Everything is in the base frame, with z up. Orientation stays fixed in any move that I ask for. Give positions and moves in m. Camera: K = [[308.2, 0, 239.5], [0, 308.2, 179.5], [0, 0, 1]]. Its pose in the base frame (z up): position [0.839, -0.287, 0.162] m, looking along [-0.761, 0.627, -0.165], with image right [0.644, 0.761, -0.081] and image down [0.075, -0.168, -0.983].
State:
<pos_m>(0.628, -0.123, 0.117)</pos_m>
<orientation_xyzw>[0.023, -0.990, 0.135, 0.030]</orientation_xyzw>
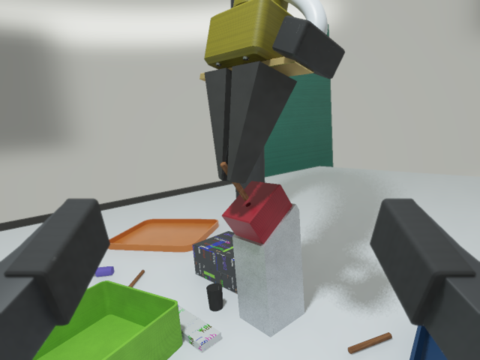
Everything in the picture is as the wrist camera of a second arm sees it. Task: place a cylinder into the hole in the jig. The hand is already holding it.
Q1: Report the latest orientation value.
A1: [0.023, -0.990, 0.135, 0.030]

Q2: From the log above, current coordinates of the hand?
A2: (0.628, -0.123, 0.117)
